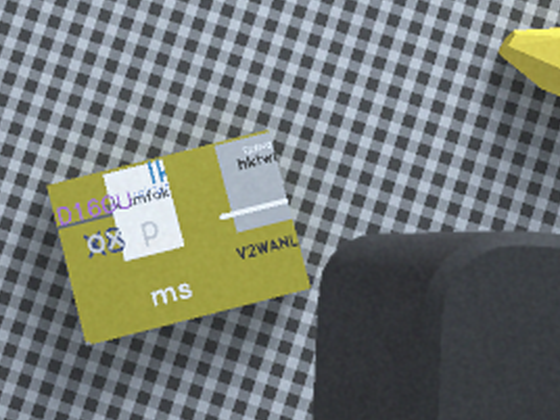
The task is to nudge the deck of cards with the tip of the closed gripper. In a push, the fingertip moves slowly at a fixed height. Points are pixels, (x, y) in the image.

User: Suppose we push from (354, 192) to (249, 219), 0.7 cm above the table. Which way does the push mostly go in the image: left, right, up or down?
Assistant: left

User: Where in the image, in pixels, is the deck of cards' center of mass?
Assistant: (176, 236)

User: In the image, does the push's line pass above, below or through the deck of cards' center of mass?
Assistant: Through it

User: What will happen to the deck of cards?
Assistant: It slides along with almost no turn.
